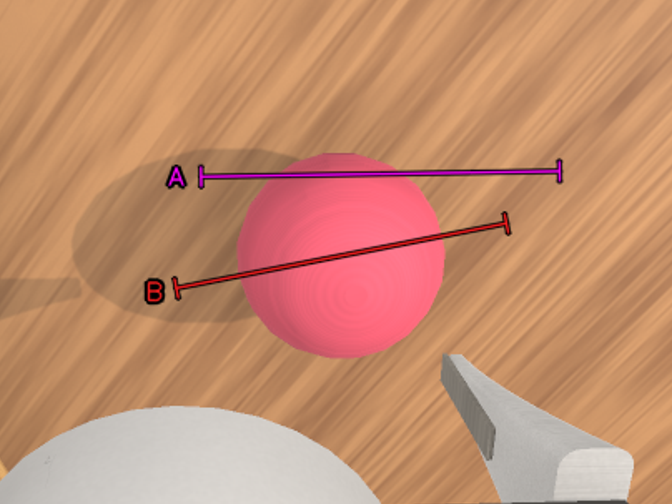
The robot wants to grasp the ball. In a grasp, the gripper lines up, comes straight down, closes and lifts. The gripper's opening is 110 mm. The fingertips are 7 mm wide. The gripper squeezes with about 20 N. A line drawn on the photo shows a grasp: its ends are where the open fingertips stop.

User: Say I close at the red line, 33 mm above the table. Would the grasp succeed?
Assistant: Yes.
